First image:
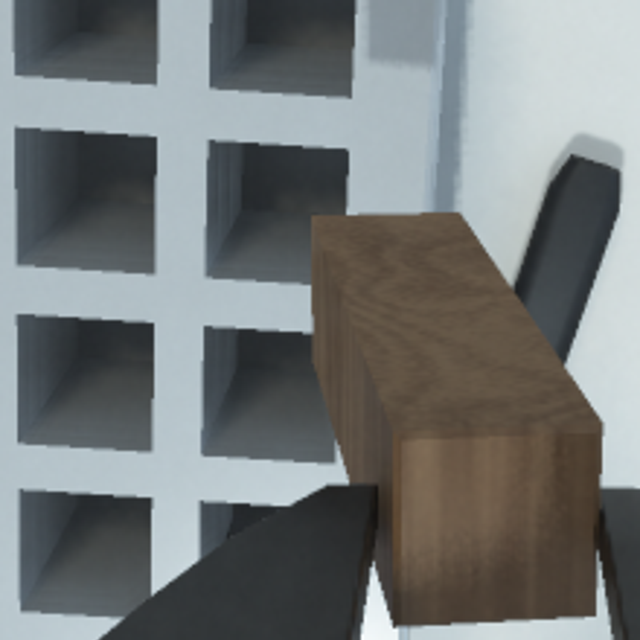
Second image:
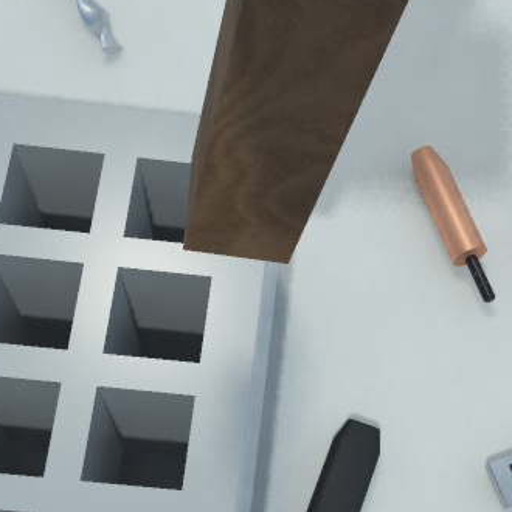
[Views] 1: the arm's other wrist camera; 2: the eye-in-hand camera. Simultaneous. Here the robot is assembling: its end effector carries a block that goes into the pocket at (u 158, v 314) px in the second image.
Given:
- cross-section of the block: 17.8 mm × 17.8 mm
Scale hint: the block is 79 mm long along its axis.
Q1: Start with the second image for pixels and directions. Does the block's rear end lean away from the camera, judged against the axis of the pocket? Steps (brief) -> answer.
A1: Tip at [239, 211]
50 mm back along its center line: [296, 36]
If it were straight, that would be at [231, 24]
The difference has a component of 14.2 px toward the camera
At about 6.4 px/mm, that's 14.2 / 6.4 = 2.2 mm
Its rear end leans asin(2.2 / 50) = 3° that way, so its tip points away from the camera
So: no
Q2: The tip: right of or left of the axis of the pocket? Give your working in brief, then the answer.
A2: Tip at [239, 211], pocket at [158, 314]
Gap along the axis ≈ 43.7 mm
Pushed straight in, it lands at [243, 313]
Its miss has a component of 84.2 px right
Scale that way ≈ 4.87 px/mm
Offset = 84.2 / 4.87 = 17.3 mm
So: right
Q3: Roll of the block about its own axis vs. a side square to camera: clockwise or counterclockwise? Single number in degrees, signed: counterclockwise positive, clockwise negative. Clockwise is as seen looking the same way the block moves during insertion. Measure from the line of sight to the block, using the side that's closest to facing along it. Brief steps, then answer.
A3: Across its tip, its midline runs from [190, 204] to [286, 218]
Square to the camera, that would run from [192, 195] to [285, 227]
So it's rolled about 12° counterclockwise
So: +12
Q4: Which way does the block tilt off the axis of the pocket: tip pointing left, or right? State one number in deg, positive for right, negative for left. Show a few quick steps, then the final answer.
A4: Tip at [239, 211]
50 mm back along its center line: [296, 36]
If it were straight, that would be at [231, 24]
The difference has a component of 62.6 px right
At about 7.69 px/mm, that's 62.6 / 7.69 = 8.1 mm
Its rear end leans asin(8.1 / 50) = 9° that way, so its tip points left
So: -9
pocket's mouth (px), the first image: [276, 214]
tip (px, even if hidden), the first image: [385, 285]
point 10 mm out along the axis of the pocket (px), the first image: [269, 230]
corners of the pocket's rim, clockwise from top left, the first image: [207, 139], [349, 149], [343, 287], [204, 278]
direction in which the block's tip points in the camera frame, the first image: [-0.16, -0.35, 0.92]
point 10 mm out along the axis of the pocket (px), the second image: [153, 294]
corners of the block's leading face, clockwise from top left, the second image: [194, 162], [288, 176], [284, 261], [186, 248]
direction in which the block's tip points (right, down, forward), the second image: [-0.26, 0.34, 0.90]
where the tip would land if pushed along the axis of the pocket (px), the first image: [400, 207]
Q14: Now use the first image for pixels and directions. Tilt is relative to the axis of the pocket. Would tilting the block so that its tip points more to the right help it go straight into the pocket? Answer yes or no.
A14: yes
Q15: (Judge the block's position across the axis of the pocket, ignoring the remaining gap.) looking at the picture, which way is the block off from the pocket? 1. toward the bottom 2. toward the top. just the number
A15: 2
